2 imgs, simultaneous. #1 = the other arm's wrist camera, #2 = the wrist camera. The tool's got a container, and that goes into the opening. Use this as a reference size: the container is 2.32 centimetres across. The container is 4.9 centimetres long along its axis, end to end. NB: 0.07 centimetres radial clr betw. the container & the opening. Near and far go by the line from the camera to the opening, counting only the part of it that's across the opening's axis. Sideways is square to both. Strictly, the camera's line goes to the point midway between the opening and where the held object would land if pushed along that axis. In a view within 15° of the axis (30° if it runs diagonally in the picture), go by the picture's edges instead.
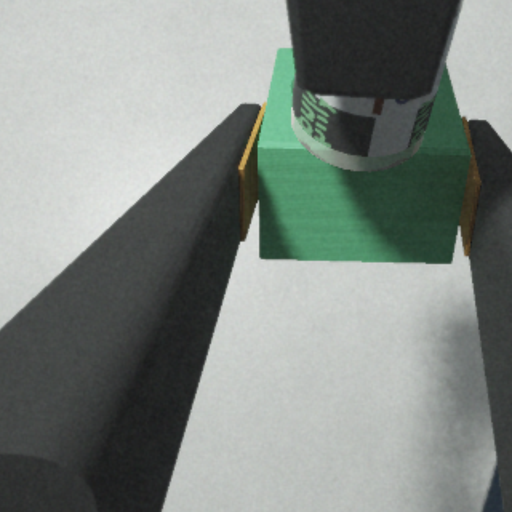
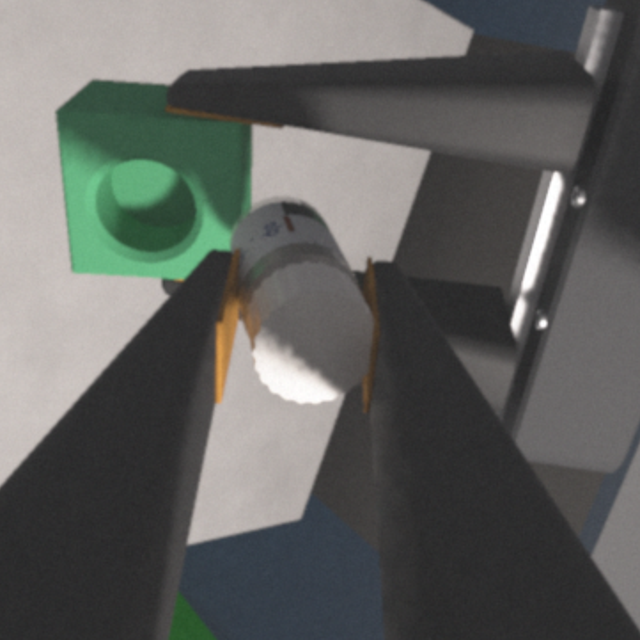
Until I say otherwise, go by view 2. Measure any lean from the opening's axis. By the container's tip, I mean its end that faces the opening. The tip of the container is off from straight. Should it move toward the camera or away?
toward
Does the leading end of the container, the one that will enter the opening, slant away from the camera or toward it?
away
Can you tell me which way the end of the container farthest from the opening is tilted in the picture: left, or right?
Right
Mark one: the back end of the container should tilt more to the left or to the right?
left
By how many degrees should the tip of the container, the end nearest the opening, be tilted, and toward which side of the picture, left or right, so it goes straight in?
9.2° to the right
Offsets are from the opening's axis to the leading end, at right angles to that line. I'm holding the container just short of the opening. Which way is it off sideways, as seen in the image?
Right.
